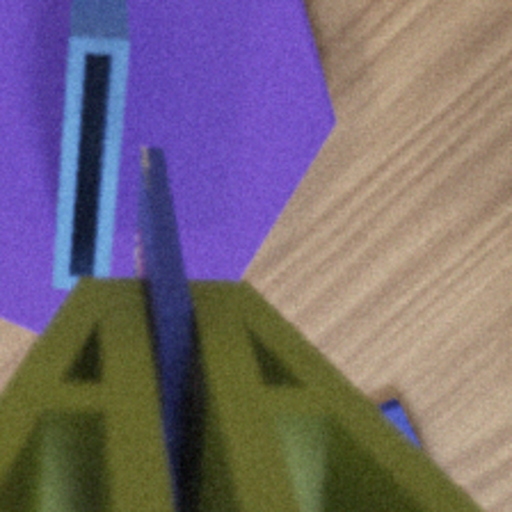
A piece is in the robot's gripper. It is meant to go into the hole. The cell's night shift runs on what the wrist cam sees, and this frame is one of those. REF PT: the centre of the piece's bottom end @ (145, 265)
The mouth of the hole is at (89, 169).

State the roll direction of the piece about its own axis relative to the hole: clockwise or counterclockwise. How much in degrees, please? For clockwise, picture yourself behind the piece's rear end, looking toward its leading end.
counterclockwise, 2°
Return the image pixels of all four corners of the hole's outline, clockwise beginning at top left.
(84, 52), (112, 54), (94, 277), (68, 276)
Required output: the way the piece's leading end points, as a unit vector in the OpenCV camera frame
[-0.02, -0.42, 0.91]
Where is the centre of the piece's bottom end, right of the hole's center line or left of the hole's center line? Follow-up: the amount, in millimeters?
right, 5.1 mm
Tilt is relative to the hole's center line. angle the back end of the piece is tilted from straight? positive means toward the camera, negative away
+2°
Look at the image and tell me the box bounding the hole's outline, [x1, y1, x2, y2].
[68, 52, 112, 277]
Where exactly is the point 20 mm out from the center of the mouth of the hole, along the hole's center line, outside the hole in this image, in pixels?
(89, 260)
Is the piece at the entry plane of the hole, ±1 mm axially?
no
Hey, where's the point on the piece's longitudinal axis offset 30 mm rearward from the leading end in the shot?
(166, 436)
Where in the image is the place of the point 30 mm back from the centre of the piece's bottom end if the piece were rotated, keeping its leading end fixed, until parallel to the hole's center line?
(157, 447)
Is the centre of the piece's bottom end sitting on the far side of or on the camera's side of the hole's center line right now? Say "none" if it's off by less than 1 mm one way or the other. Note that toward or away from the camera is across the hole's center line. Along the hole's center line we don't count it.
far side
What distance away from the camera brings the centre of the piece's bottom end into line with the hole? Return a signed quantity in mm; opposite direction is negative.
-4.1
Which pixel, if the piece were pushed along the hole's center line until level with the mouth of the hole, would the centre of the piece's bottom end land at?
(141, 204)
